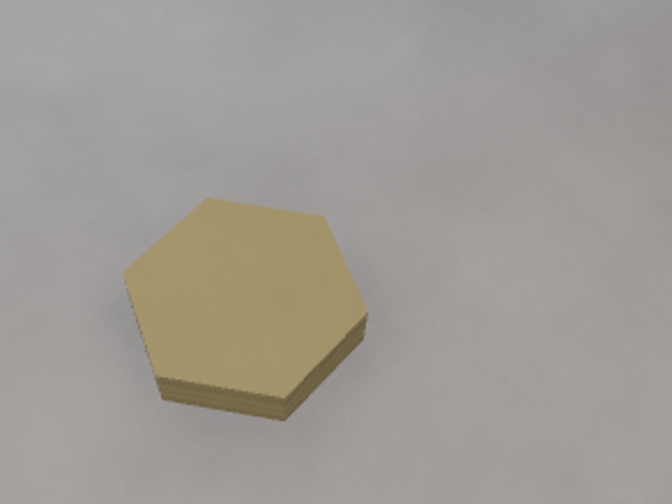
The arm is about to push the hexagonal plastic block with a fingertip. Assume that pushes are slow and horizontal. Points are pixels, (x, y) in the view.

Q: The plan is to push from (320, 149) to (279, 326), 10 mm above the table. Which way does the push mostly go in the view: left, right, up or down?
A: down

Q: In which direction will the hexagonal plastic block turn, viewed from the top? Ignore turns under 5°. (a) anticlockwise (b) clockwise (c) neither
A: b
